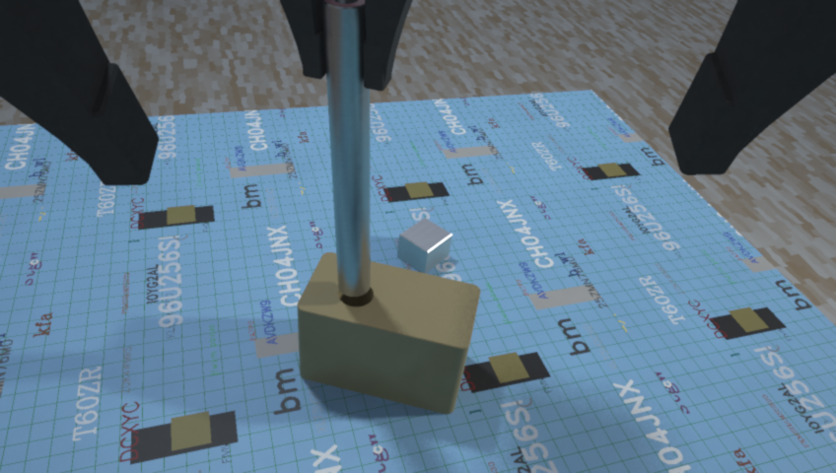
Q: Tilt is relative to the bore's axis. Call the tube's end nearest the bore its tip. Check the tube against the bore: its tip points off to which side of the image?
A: Right
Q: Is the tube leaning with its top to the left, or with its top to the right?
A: Top to the left
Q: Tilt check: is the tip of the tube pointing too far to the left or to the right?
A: right
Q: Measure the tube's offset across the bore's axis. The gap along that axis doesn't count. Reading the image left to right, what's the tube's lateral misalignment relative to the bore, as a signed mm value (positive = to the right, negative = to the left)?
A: -1.0 mm
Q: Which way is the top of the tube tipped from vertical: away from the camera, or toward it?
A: toward
